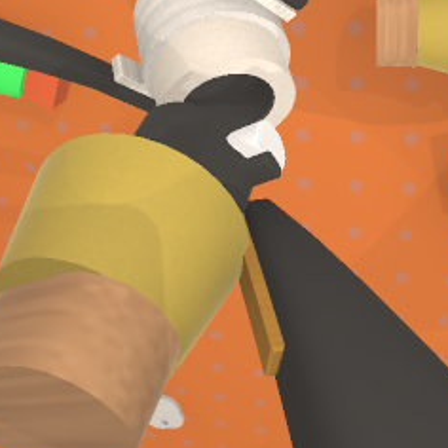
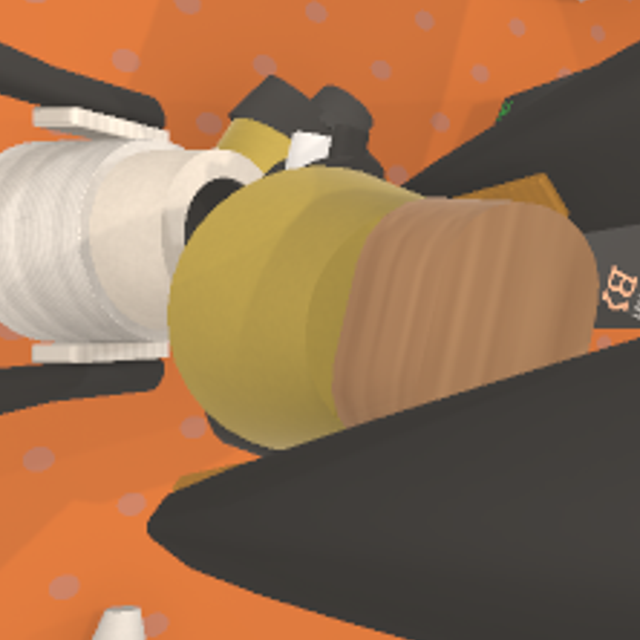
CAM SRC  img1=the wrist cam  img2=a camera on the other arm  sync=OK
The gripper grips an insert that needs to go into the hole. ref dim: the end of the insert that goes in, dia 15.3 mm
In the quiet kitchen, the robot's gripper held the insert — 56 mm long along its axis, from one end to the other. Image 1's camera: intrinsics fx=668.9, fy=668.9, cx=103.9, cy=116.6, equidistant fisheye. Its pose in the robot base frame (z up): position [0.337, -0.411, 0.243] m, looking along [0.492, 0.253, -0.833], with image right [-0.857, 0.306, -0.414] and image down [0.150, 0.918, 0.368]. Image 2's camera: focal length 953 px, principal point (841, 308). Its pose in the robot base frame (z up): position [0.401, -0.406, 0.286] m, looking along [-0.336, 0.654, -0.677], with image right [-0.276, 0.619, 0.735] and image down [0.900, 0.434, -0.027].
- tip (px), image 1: (185, 139)
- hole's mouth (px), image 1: (228, 106)
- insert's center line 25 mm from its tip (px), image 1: (131, 240)
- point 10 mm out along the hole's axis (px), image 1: (240, 154)
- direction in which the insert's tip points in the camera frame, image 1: [0.39, -0.54, 0.75]
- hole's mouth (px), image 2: (230, 240)
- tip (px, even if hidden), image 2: (237, 293)
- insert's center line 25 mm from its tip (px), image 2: (342, 312)
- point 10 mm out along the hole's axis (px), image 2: (303, 239)
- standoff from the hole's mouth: 3.9 mm
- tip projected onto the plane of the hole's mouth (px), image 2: (208, 294)
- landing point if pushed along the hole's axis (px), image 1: (181, 120)
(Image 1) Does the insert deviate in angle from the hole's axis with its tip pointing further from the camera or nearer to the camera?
further
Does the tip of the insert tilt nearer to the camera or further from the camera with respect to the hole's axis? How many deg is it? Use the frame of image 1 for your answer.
22 degrees further
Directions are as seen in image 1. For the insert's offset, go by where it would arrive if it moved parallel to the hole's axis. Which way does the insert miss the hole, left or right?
left
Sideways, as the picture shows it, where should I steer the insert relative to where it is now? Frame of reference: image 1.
Further right
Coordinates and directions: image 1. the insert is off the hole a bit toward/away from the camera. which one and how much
away, 1.0 mm
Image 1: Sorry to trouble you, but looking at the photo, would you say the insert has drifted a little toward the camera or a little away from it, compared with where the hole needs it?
away
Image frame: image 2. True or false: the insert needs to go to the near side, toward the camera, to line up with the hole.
False
